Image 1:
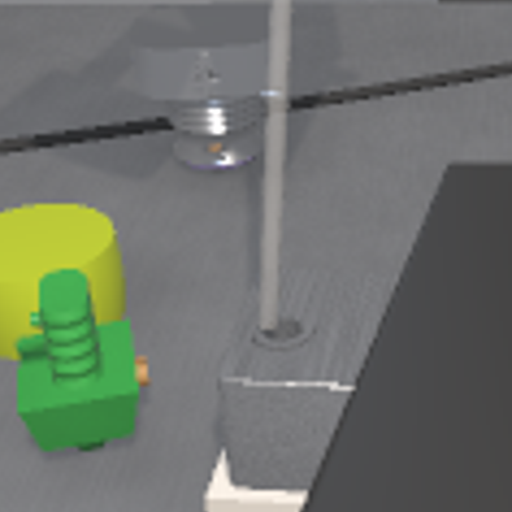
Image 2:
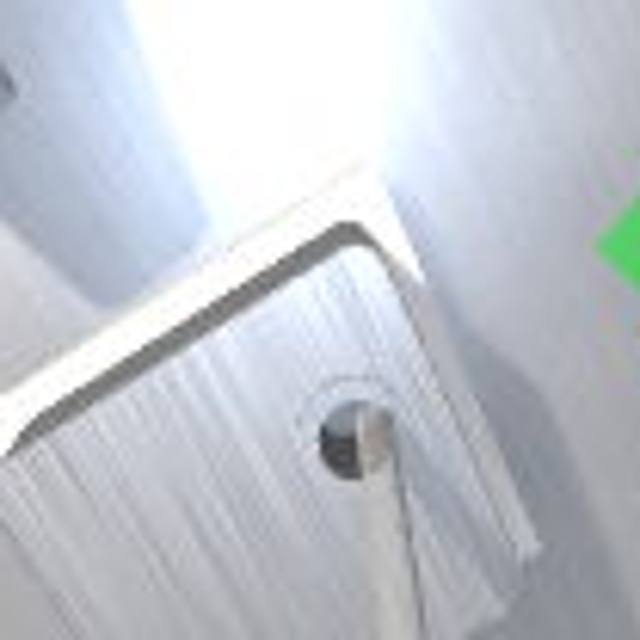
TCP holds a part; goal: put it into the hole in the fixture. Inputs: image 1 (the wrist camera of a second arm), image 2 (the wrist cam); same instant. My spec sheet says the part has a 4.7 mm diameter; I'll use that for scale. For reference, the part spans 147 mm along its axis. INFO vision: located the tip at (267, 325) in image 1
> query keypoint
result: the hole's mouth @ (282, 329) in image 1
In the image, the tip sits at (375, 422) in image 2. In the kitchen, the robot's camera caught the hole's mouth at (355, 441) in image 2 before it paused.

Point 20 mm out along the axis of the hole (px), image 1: (276, 258)
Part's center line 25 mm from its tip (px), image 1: (271, 228)
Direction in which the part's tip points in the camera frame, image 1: [-0.08, 0.93, 0.35]
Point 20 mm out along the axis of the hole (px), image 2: (362, 475)
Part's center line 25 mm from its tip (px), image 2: (386, 506)
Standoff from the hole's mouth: 1.7 mm
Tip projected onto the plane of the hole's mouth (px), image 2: (374, 420)
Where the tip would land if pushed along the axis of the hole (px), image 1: (268, 331)
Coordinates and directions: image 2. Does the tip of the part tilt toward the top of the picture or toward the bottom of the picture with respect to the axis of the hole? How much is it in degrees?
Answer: 10° up
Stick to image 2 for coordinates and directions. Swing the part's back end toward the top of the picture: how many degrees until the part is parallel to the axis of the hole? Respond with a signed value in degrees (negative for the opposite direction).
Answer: 10
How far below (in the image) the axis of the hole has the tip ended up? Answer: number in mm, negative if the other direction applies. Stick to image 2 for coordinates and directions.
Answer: -2.5
